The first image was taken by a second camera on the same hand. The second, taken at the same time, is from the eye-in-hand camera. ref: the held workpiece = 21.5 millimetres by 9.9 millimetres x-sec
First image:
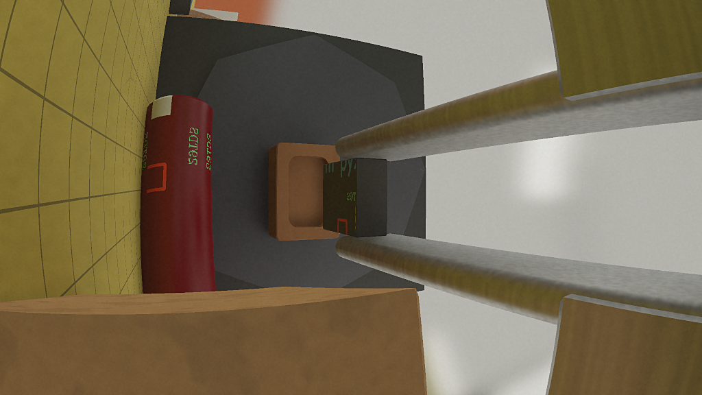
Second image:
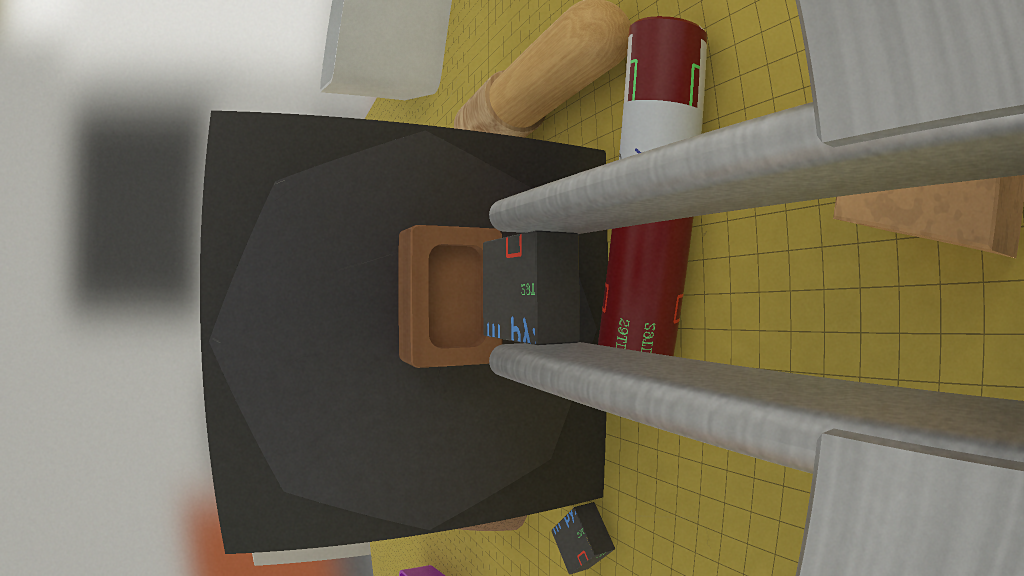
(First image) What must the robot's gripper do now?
It's lined up and straight, so slide it straight in.
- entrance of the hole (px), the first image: (309, 191)
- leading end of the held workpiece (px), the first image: (336, 196)
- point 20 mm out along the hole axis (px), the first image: (327, 191)
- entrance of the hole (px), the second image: (458, 296)
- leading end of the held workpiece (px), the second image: (502, 288)
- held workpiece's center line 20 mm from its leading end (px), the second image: (546, 288)
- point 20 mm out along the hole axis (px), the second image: (486, 297)
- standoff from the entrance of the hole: 28 mm
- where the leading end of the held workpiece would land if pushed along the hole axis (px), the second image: (459, 288)
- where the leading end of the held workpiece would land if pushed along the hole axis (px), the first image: (308, 196)
